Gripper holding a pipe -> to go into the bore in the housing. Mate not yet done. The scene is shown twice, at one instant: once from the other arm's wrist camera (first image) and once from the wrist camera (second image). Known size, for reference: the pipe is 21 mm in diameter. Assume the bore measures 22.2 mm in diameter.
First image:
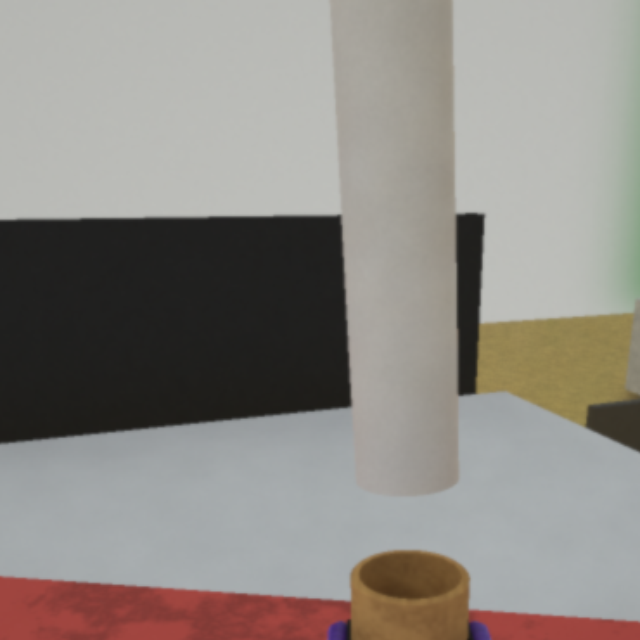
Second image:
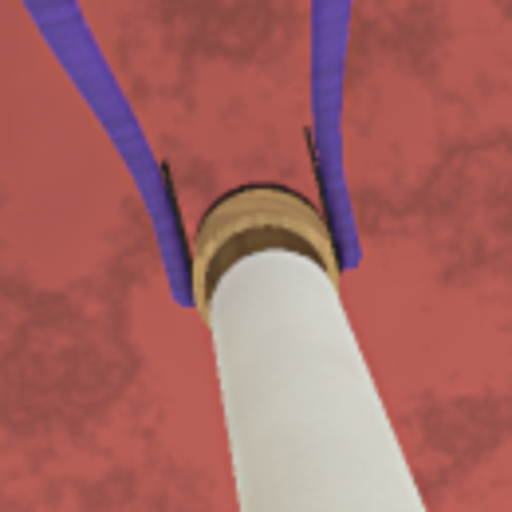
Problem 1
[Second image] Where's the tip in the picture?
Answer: (274, 312)
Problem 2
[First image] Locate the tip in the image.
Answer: (407, 478)
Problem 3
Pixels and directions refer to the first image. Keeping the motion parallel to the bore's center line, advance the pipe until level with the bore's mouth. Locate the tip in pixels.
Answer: (405, 578)
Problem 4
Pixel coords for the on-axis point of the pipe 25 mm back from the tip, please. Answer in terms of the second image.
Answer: (288, 363)
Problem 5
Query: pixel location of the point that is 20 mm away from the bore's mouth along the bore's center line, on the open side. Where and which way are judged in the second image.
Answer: (270, 321)
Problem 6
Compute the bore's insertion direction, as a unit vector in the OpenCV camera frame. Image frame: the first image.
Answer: [0.00, 0.96, 0.29]
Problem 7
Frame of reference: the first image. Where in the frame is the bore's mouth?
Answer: (410, 574)
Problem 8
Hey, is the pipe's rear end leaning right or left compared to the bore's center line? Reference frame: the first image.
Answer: Left
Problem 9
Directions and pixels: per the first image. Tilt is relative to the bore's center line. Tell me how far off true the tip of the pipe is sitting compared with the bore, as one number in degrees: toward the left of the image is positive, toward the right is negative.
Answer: -3°
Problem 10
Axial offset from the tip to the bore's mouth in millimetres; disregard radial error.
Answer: 23 mm
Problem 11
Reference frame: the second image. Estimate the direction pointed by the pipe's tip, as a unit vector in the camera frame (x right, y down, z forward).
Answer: [-0.06, -0.26, 0.96]
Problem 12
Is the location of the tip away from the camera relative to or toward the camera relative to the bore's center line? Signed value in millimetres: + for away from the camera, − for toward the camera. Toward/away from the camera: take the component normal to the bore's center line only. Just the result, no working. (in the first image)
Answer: -2
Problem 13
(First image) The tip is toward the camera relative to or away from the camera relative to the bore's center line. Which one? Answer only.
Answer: Toward
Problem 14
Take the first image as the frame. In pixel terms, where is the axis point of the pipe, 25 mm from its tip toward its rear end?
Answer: (403, 357)
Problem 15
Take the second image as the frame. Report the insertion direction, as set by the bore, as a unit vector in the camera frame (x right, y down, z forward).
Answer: [-0.02, -0.26, 0.96]
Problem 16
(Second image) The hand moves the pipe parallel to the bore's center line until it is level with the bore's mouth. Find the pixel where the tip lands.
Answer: (269, 272)
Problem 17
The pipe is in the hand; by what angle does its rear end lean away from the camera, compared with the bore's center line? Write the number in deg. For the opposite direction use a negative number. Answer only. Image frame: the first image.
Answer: +1
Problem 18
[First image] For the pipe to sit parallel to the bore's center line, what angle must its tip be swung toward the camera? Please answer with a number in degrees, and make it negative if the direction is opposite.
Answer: -1
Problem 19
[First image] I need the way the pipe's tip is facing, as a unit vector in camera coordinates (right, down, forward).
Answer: [0.05, 0.96, 0.28]
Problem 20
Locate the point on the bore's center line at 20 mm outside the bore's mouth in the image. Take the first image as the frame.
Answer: (411, 487)
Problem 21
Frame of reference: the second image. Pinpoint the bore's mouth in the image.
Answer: (266, 285)
